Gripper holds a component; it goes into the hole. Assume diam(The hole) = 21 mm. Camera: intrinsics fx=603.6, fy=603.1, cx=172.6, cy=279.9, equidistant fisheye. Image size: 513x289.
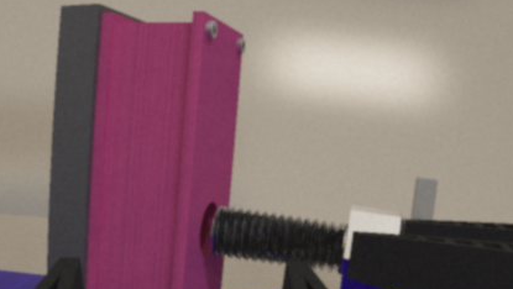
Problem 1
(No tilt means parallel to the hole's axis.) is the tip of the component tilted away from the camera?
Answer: no
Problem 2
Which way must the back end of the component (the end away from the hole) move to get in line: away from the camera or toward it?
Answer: Toward it
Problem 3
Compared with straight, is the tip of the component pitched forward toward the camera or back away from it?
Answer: The tip is pitched forward toward the camera.
